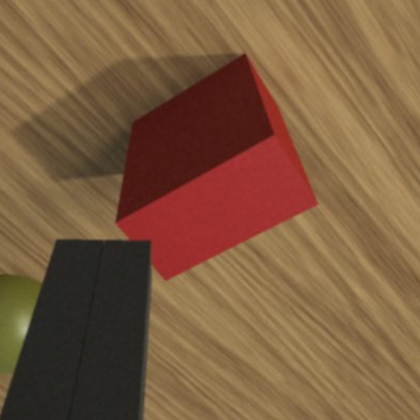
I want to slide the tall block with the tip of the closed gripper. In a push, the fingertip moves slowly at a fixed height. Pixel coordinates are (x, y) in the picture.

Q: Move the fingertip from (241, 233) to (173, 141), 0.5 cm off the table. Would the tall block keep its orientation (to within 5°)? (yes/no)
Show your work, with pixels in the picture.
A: In the picture, it goes mostly up.
The center of mass is at (209, 156). Projected to the push's height, it's at (205, 119).
The push's line passes left of the center of mass.
Pushing up, left of the center of mass, turns it clockwise.
Answer: no
